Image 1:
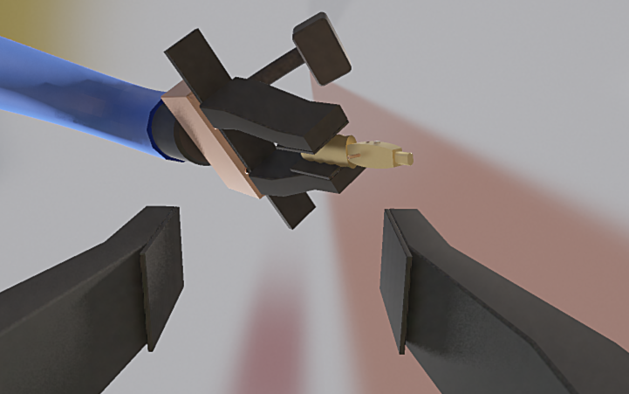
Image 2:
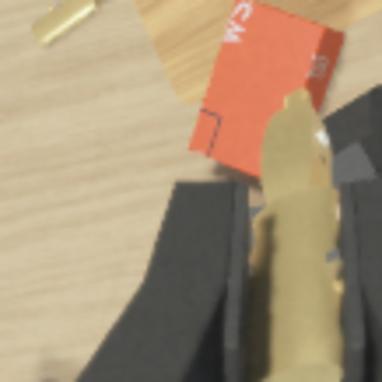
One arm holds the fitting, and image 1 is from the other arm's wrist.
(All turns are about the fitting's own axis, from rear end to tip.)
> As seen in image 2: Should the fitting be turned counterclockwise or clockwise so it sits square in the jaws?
Clockwise
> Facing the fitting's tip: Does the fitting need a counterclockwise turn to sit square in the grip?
Yes
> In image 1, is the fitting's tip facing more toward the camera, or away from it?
Toward
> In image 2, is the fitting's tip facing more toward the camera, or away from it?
Away
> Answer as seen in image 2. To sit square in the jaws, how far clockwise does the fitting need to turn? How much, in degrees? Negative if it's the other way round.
29.0
